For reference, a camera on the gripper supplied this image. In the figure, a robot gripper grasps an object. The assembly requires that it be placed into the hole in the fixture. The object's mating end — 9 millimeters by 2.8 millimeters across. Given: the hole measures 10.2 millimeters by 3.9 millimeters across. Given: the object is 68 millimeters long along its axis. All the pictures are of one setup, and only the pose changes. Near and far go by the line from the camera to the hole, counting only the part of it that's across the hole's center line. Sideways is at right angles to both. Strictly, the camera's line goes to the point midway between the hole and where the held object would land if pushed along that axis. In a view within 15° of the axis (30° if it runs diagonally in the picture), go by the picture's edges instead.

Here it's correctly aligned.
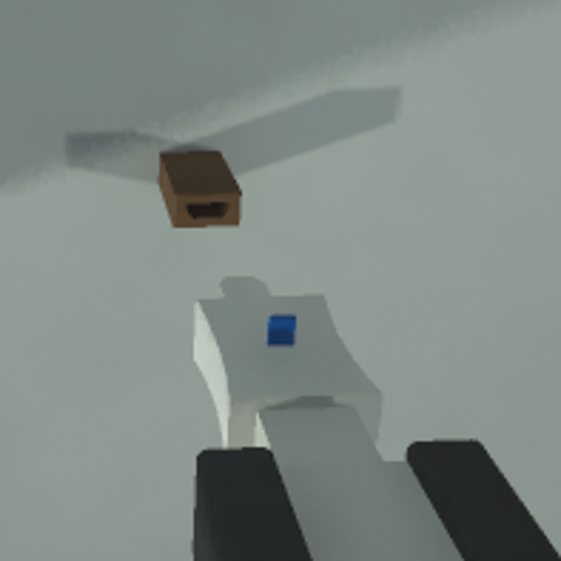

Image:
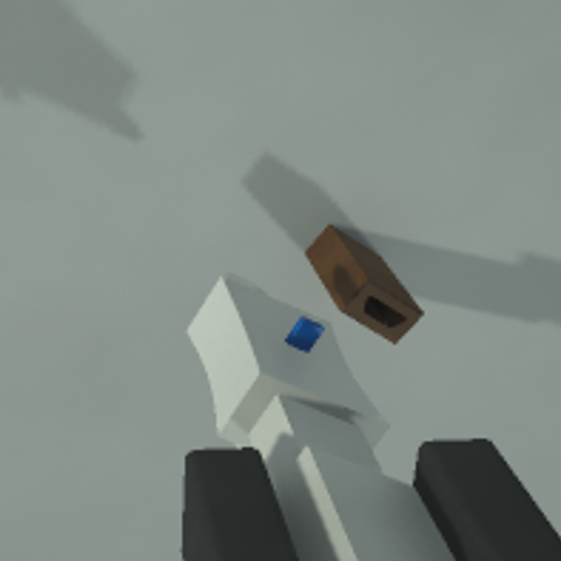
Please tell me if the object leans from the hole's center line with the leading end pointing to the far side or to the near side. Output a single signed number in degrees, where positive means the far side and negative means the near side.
0

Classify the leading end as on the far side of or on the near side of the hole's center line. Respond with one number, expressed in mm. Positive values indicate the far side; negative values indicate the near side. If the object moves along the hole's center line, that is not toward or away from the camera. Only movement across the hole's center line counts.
-23.8

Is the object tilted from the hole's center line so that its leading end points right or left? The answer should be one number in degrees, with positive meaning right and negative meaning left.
0

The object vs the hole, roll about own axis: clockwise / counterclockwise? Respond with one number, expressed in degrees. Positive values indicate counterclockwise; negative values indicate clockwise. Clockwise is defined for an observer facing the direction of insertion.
8

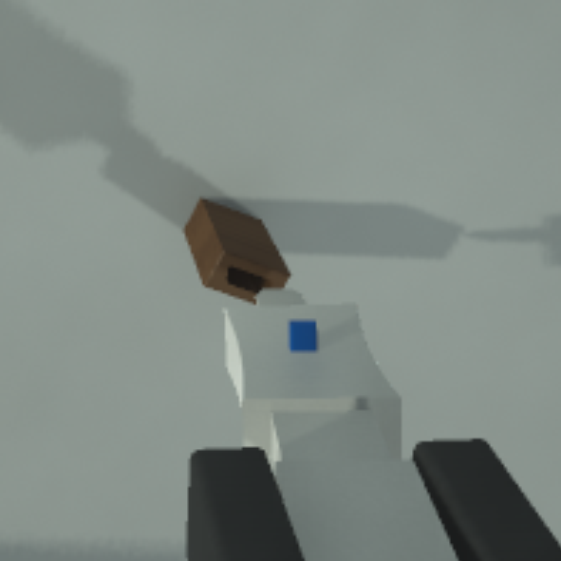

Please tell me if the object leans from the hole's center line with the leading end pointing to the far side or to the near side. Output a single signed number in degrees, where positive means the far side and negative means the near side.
6

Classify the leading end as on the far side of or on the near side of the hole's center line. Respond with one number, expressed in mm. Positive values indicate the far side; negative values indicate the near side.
2.5

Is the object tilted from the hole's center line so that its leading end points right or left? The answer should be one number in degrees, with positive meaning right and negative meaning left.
5

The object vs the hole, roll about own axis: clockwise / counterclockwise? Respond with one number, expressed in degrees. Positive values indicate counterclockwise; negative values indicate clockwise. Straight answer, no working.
28

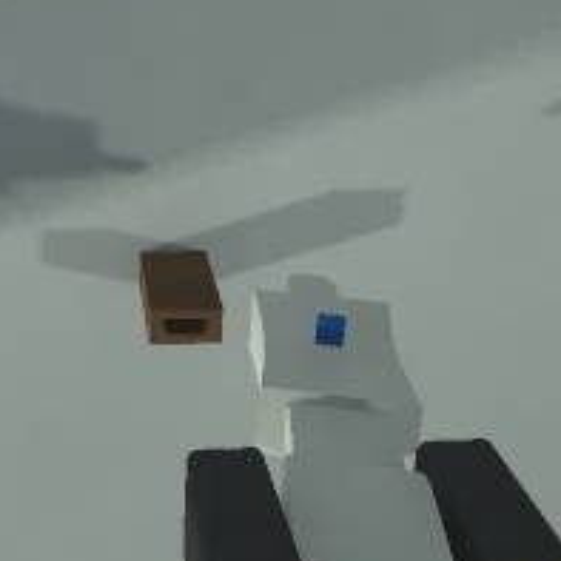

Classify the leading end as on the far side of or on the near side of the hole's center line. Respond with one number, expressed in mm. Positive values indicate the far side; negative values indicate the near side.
-8.3

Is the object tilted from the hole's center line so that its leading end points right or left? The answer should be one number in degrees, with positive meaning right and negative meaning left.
10

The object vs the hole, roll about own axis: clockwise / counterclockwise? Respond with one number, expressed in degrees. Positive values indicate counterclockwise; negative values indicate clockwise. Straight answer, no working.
0

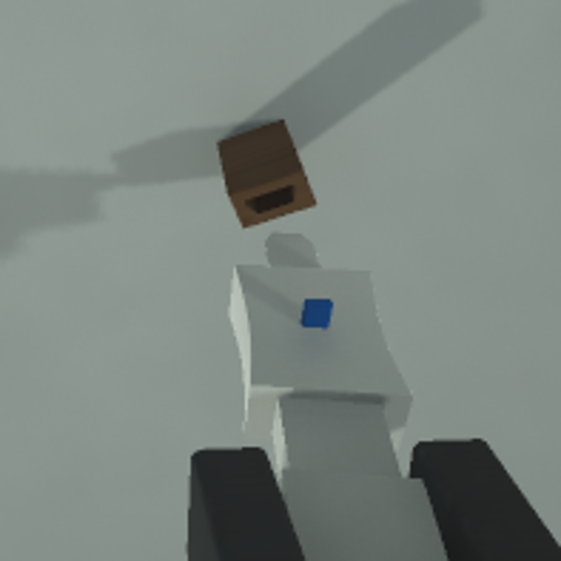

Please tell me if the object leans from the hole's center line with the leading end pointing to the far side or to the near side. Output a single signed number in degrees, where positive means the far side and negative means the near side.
-8

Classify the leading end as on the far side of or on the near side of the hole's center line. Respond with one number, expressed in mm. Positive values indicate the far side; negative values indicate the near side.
3.6

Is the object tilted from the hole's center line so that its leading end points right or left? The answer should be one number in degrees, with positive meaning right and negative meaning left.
3

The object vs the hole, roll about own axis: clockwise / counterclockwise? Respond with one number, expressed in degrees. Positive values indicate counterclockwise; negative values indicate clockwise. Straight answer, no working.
-24

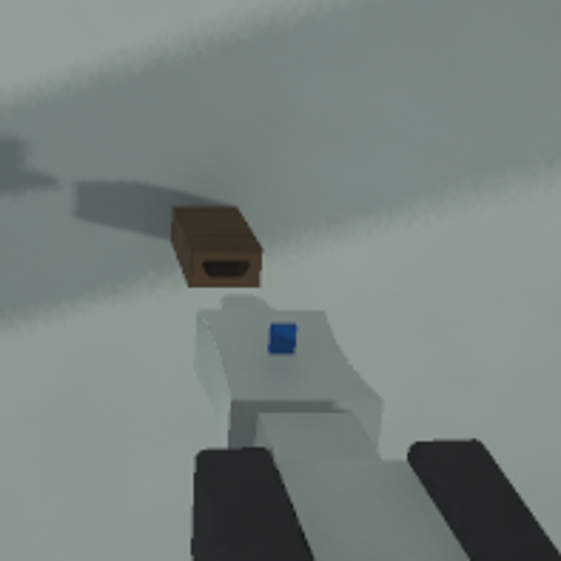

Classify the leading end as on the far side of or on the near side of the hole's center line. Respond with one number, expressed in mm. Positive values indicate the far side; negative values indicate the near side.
-0.2

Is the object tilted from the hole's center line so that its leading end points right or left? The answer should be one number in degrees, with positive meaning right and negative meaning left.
0

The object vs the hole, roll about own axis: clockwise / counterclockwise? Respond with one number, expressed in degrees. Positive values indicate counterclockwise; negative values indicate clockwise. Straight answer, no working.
0

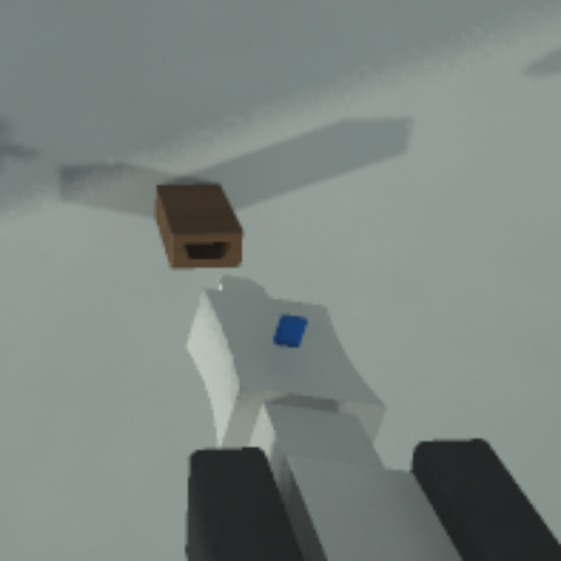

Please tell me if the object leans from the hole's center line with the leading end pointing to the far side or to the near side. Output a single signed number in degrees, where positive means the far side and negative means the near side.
0

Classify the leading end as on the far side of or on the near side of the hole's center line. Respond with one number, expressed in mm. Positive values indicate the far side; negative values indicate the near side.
-2.0

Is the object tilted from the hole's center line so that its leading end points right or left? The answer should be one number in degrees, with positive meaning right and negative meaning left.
0

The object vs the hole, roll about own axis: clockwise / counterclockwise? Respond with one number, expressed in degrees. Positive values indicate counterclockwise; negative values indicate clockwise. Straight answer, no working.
-12
